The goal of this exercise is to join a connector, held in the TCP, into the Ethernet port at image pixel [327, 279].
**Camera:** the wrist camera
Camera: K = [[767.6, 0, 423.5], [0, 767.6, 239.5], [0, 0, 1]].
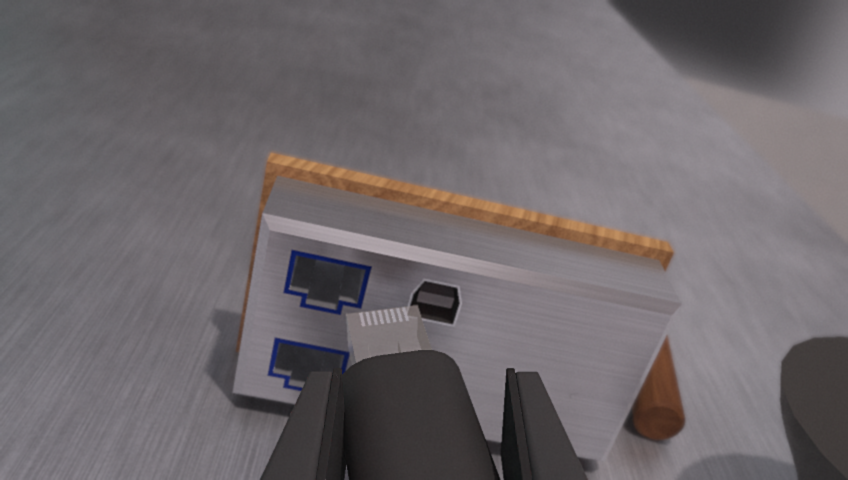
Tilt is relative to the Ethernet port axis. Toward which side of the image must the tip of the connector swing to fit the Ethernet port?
Right
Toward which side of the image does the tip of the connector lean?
Left
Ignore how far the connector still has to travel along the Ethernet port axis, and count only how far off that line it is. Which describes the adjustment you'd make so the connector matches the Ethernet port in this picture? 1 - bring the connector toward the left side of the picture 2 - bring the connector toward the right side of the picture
1
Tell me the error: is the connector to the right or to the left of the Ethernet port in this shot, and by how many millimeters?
To the right, 10.2 millimeters
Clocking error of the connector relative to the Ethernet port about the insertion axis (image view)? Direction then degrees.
CCW 14 deg
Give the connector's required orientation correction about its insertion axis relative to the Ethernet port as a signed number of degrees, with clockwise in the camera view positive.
14°
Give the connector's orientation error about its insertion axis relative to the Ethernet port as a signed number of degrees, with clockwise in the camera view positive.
-14°
